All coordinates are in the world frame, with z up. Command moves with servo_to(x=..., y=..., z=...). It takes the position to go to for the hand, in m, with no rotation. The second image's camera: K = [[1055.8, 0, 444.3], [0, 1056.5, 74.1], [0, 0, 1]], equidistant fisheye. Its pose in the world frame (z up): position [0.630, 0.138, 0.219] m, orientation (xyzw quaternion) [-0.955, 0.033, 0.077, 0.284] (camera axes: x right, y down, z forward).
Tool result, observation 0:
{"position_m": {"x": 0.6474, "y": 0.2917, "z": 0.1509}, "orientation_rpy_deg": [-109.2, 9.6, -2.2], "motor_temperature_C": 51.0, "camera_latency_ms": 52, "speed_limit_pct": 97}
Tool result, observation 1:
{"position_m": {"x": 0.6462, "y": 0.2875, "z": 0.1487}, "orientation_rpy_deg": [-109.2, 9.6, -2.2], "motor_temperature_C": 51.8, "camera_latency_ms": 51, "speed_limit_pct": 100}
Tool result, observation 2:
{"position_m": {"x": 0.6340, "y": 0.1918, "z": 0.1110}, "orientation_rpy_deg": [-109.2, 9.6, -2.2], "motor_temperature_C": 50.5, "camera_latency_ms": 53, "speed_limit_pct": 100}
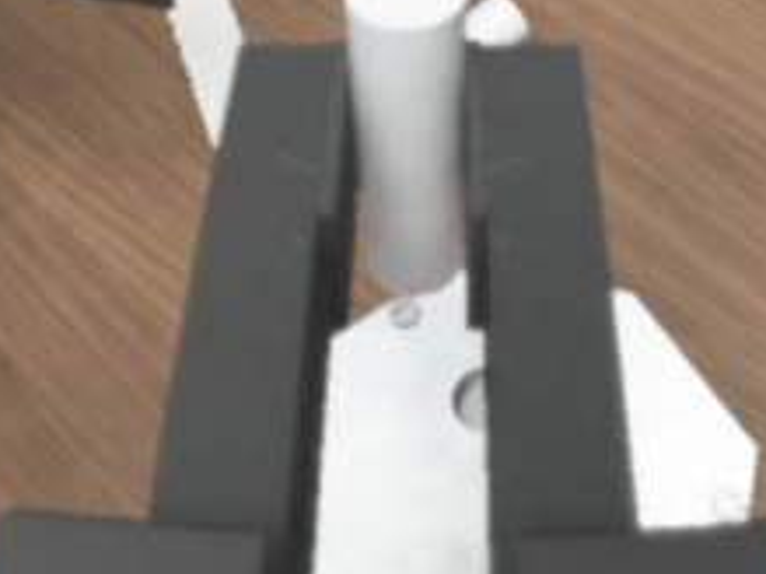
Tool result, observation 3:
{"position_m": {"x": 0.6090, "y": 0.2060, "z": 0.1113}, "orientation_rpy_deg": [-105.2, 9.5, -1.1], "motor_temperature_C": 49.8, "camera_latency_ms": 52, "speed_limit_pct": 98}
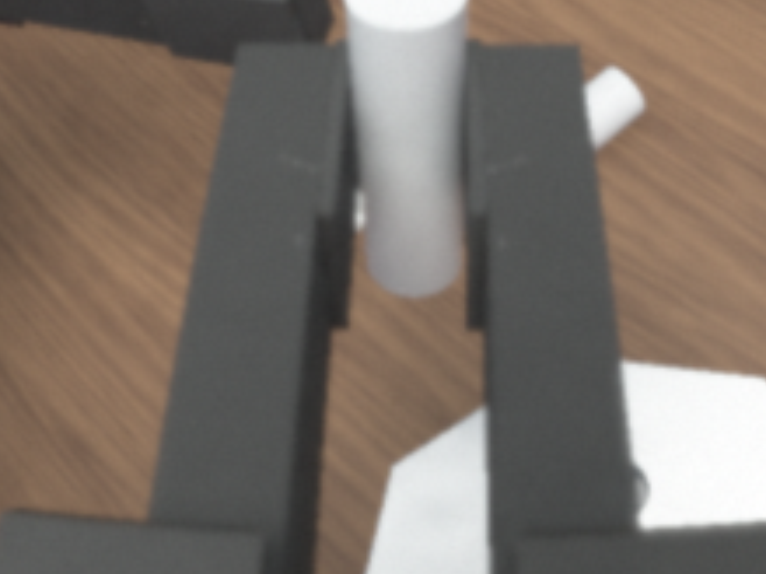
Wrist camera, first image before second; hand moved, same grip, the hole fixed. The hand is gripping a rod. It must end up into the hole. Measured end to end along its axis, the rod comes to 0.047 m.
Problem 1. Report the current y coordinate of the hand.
0.2060

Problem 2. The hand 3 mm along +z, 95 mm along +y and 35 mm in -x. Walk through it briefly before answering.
Now at {"x": 0.6090, "y": 0.2060, "z": 0.1113}
Move by {"x": -0.0350, "y": 0.0950, "z": 0.0030}
x: 0.6090 - 0.0350 = 0.5740
y: 0.2060 + 0.0950 = 0.3010
z: 0.1113 + 0.0030 = 0.1143
Final answer: servo_to(x=0.5740, y=0.3010, z=0.1143)

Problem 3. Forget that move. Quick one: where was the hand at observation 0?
{"x": 0.6474, "y": 0.2917, "z": 0.1509}

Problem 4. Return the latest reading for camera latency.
52 ms
